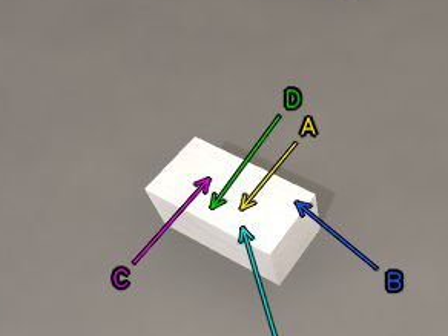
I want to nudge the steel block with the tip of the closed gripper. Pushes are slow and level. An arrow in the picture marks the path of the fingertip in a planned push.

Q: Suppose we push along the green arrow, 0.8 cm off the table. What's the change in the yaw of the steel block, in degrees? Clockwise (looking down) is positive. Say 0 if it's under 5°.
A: -44
